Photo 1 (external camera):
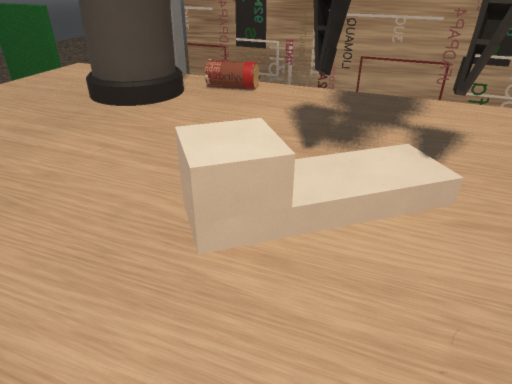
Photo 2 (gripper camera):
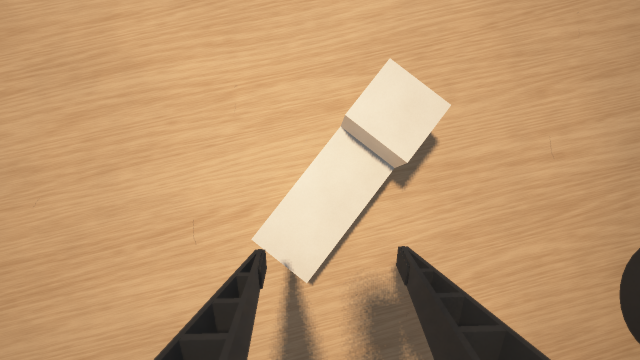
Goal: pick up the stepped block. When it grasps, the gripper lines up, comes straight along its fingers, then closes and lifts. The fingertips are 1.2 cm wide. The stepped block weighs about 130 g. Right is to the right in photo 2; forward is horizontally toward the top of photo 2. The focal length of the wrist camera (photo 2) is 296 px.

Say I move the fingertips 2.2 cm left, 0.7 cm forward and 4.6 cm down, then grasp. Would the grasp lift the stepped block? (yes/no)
no

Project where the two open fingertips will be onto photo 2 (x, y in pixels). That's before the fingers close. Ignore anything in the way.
[243, 235] and [344, 233]

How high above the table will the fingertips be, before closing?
1.0 cm
